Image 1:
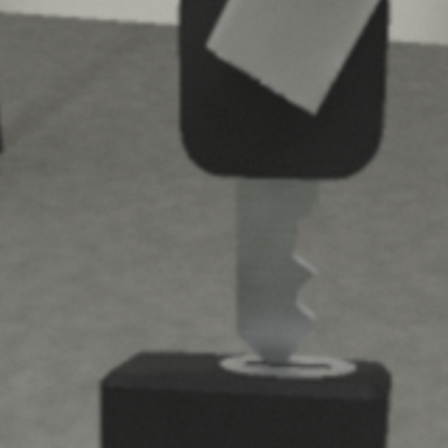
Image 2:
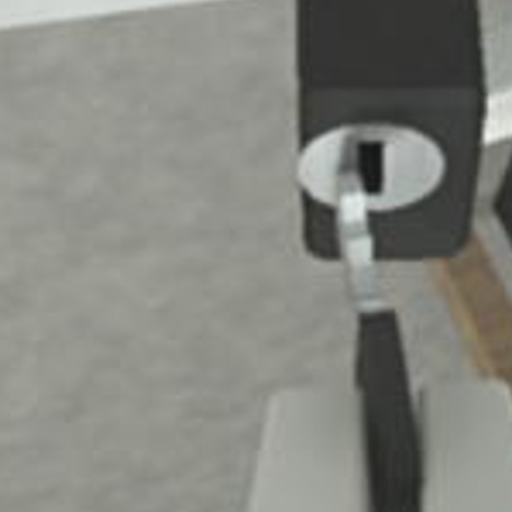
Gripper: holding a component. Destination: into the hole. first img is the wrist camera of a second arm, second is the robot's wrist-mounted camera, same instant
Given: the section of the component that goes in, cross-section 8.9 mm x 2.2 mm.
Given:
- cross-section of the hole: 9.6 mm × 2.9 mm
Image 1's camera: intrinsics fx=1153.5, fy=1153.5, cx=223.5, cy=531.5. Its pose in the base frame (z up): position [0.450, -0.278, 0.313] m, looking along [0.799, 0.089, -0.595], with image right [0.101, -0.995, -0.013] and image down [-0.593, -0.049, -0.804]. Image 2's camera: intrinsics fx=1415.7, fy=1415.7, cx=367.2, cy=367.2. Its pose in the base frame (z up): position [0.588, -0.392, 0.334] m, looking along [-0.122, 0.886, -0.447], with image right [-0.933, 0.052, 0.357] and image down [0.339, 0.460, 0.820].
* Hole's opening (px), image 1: (288, 365)
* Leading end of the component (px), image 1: (276, 358)
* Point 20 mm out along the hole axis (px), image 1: (295, 174)
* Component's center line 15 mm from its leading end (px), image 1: (279, 221)
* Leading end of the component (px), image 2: (345, 180)
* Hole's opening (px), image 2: (370, 169)
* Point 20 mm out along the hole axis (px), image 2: (377, 340)
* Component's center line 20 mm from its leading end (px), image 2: (372, 350)
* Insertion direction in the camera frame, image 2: [-0.03, -0.89, 0.46]
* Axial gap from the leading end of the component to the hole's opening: 0.3 mm
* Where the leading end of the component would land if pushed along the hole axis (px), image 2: (345, 178)
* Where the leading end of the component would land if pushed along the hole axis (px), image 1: (276, 361)
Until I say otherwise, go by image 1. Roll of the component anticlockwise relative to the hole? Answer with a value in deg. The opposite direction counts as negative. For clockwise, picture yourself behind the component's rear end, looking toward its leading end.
-1.6
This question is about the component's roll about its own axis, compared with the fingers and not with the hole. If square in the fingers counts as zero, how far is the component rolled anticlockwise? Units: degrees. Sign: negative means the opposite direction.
-4.2
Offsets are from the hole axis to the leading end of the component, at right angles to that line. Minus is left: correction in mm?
1.3 mm
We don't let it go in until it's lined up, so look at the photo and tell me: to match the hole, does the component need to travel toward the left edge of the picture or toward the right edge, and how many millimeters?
Toward the right edge, 1.3 mm
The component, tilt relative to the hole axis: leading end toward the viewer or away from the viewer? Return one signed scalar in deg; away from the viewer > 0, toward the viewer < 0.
6.1
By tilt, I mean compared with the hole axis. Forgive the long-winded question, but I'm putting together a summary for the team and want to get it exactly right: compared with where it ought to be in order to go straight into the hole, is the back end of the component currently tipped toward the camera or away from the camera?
Toward
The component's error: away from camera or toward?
Away from the camera.
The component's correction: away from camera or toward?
Toward the camera.
